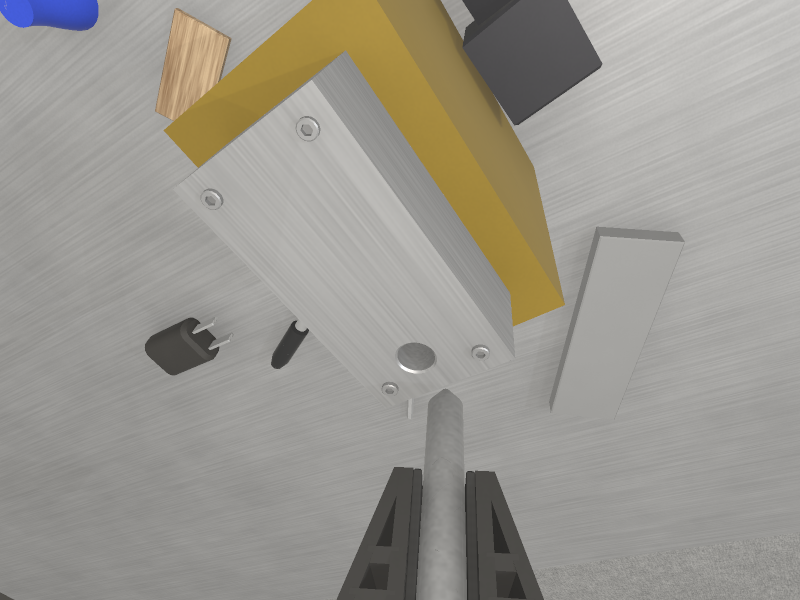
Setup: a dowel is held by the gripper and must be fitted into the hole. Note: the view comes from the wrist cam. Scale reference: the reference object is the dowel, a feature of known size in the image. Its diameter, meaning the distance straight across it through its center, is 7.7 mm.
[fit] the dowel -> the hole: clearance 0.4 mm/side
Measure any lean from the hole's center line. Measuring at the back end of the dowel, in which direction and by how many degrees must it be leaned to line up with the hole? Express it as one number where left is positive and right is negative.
+2°

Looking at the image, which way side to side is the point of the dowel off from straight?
Left

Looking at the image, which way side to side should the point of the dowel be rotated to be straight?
Right

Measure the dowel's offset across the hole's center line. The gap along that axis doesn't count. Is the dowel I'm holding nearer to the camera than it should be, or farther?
It's farther than it should be.

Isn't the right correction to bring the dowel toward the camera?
Yes

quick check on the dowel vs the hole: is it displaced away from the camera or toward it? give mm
away from the camera, 7 mm

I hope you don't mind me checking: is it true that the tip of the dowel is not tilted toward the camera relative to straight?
Yes

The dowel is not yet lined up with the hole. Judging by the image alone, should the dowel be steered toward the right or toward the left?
Toward the left
